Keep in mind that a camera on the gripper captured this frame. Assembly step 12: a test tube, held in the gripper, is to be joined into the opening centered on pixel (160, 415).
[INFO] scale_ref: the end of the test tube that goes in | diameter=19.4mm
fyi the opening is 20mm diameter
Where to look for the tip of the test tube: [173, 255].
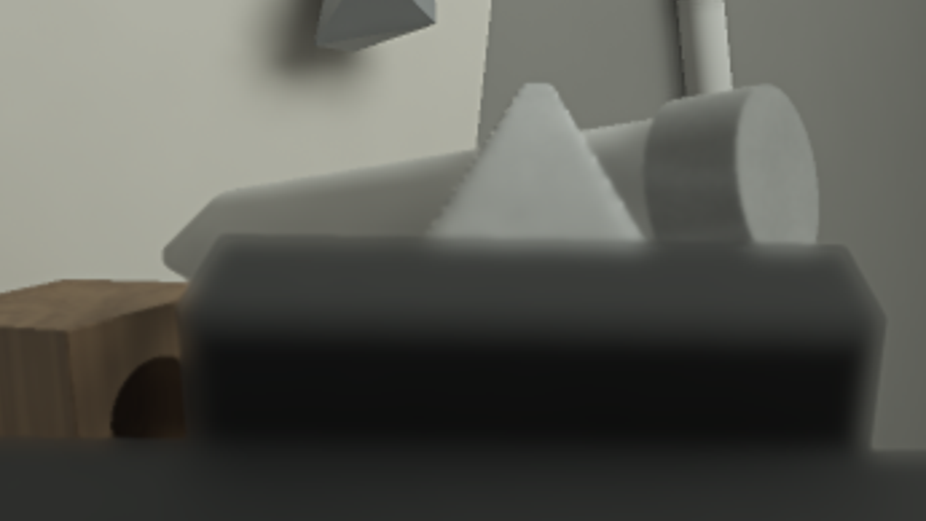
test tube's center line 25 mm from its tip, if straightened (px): [277, 256]
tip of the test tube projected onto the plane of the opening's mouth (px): [168, 255]
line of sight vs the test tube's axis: 38°
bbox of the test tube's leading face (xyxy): [161, 241, 185, 269]
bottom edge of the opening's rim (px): [152, 476]
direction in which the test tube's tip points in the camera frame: [-0.82, 0.15, 0.55]
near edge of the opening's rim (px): [111, 415]
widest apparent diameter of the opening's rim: 123 px
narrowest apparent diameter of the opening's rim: 92 px

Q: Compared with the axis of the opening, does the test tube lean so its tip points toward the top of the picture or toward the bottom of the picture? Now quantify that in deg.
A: 5° down
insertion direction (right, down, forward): [-0.84, 0.06, 0.53]

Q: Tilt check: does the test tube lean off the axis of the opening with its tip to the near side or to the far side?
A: far side
